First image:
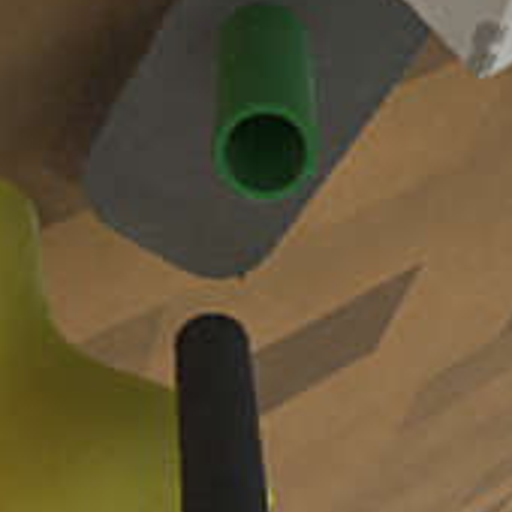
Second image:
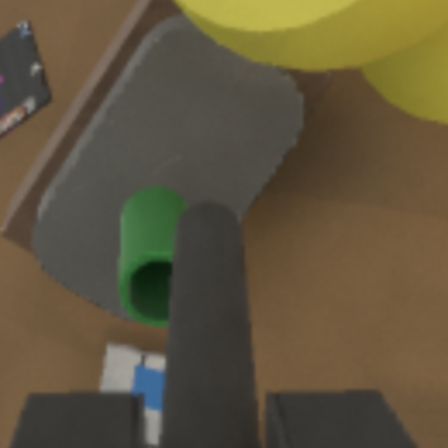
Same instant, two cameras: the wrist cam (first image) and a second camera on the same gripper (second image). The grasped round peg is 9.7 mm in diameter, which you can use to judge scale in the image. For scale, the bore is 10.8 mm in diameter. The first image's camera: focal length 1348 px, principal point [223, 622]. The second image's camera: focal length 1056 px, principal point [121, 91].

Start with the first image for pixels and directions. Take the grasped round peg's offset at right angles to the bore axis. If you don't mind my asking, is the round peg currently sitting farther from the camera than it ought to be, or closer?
farther

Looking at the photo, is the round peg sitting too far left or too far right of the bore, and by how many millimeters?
Too far left, 6.6 mm

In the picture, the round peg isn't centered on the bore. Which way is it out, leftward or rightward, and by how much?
Leftward, 6.6 mm

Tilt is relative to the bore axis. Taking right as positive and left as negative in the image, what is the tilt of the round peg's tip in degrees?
-3.7°
